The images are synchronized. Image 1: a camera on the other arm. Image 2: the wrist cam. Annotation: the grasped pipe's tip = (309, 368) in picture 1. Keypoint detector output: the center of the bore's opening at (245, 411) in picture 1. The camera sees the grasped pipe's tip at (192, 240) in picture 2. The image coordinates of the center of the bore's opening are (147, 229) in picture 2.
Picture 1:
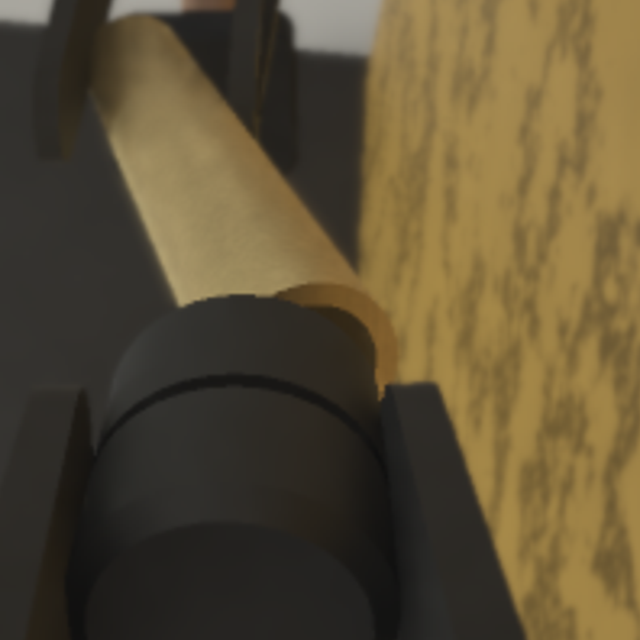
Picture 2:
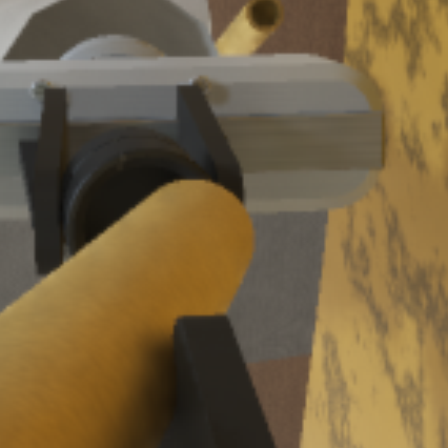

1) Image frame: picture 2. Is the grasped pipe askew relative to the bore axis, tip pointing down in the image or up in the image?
down
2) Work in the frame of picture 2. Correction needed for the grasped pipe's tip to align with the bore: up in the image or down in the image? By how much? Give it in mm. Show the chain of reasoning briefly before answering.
Tip at (192, 240), bore at (147, 229)
Gap along the axis ≈ 6.7 mm
Pushed straight in, it lands at (186, 231)
Its miss has a component of 2.4 px down in the image
Scale that way ≈ 7.0 px/mm
Offset = 2.4 / 7.0 = 0.3 mm
Answer: up, 0.3 mm
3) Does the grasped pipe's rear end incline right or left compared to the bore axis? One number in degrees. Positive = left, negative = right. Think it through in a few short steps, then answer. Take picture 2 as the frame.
Tip at (192, 240)
50 mm back along its center line: (125, 323)
If it were straight, that would be at (259, 340)
The difference has a component of 132.2 px left
At about 10.16 px/mm, that's 132.2 / 10.16 = 13.0 mm
Its rear end leans asin(13.0 / 50) = 15° that way, so its tip points right
Answer: +15
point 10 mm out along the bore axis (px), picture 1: (249, 354)
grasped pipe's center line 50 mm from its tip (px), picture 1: (201, 183)
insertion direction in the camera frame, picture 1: [-0.02, 0.28, -0.96]
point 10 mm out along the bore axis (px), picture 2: (154, 243)
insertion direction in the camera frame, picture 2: [-0.02, -0.02, 1.00]
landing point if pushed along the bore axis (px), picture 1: (310, 407)
